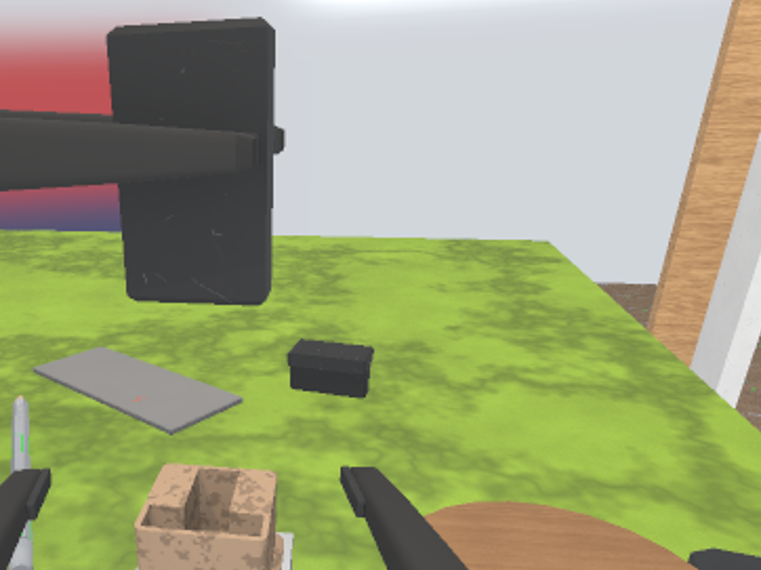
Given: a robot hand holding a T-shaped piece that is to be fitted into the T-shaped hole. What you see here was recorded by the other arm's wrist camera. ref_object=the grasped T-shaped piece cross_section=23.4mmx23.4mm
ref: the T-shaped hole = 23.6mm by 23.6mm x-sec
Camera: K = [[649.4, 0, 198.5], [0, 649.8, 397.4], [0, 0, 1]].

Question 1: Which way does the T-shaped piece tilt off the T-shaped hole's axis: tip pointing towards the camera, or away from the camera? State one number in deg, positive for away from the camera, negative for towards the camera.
1
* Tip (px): (210, 287)
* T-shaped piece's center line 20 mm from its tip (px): (207, 170)
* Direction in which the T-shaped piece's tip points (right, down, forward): [0.03, 0.91, 0.42]
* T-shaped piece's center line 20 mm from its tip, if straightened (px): (207, 170)
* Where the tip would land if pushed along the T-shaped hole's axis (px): (214, 498)
